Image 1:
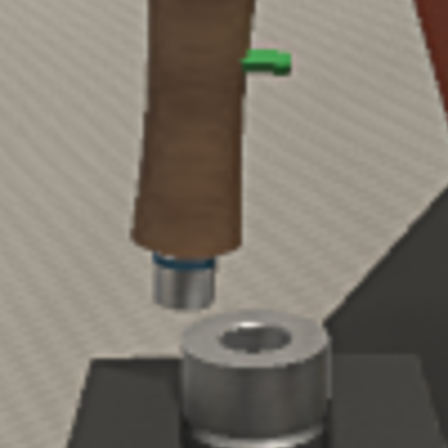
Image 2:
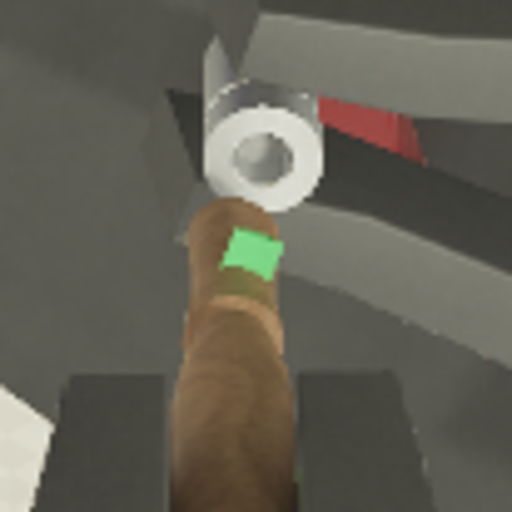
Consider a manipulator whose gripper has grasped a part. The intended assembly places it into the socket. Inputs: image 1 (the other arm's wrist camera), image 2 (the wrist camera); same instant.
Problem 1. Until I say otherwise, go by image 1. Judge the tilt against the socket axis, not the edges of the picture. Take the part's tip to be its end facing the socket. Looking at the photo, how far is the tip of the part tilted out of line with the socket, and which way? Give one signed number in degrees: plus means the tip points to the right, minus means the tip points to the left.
-5°
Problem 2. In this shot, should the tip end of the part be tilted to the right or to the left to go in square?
It should be tilted to the right.
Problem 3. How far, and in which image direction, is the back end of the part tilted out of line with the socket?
5° to the right
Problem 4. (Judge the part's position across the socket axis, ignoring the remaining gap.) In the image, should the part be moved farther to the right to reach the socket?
Yes
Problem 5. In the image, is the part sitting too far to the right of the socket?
No
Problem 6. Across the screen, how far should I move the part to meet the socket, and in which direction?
6 mm to the right
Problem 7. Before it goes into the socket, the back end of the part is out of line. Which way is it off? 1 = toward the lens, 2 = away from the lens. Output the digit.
2
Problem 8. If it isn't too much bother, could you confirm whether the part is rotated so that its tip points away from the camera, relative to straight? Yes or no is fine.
No
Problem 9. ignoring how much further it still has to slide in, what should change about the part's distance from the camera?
make it closer
